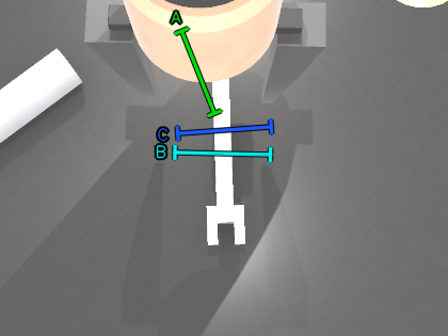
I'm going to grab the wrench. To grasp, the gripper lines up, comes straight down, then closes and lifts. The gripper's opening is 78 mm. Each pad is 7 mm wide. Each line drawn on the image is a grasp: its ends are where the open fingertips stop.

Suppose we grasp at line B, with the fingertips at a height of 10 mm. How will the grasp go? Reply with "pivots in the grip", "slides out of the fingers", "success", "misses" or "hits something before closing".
misses
